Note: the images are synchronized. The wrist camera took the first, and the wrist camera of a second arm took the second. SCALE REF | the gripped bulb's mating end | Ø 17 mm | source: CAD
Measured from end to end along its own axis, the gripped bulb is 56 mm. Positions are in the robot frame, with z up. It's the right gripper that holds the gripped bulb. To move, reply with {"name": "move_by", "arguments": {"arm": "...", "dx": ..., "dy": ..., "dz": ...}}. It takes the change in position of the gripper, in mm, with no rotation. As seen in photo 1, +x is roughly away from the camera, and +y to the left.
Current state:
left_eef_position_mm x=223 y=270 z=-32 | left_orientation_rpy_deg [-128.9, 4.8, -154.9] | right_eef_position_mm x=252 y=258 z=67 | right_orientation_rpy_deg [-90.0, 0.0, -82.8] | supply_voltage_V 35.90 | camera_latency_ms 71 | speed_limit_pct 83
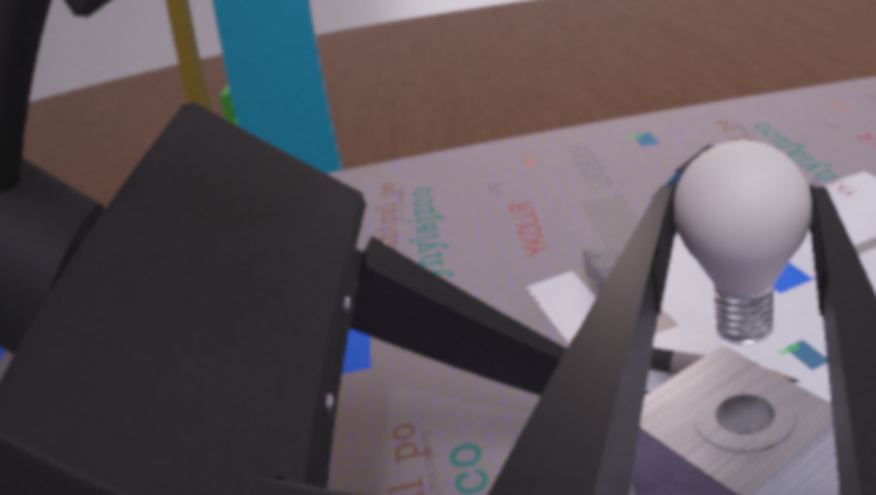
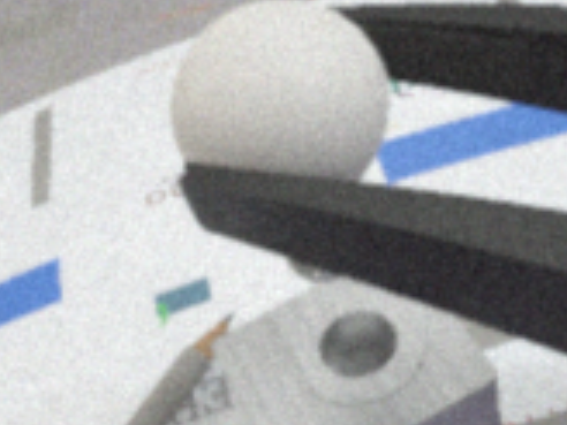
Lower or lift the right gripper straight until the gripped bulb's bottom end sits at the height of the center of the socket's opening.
{"name": "move_by", "arguments": {"arm": "right", "dx": 0, "dy": 0, "dz": -33}}
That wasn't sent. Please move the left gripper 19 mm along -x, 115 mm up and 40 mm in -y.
{"name": "move_by", "arguments": {"arm": "left", "dx": -19, "dy": -40, "dz": 115}}
